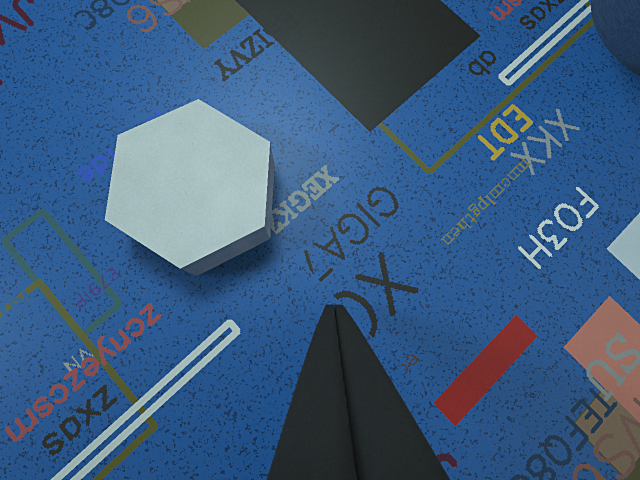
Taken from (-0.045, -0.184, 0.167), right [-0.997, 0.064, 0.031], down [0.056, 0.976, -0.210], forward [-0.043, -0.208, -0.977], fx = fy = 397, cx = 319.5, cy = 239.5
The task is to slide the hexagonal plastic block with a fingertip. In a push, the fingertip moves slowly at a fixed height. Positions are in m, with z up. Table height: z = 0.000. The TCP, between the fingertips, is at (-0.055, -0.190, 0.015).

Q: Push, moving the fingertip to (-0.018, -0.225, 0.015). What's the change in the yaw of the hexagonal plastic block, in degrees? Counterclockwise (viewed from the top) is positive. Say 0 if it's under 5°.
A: 0

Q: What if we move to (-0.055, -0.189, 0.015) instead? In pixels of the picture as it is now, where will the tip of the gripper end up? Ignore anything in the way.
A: (334, 309)

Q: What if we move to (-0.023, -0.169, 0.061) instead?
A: (223, 392)
